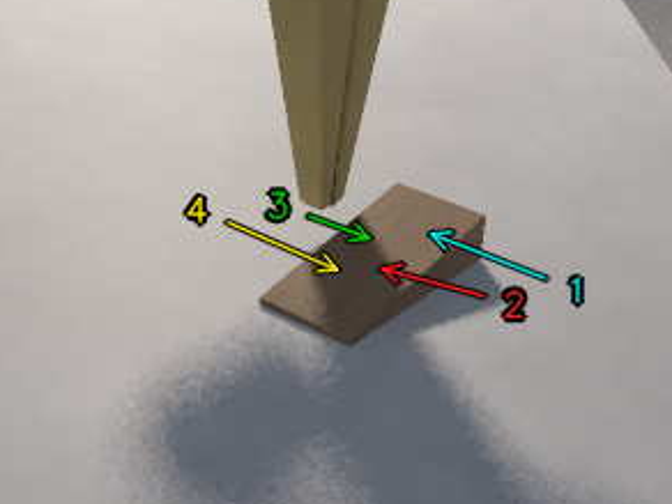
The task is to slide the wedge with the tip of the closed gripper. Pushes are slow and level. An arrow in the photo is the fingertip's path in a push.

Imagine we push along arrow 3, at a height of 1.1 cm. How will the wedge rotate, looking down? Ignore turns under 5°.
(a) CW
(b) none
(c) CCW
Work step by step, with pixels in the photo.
The push goes from (308, 216) to (369, 238).
In the photo, it goes mostly right.
The center of mass is at (391, 255). Projected to the push's height, it's at (392, 247).
The push's line passes through the center of mass.
Pushing right, through the center of mass, slides it with almost no turn.
Answer: b
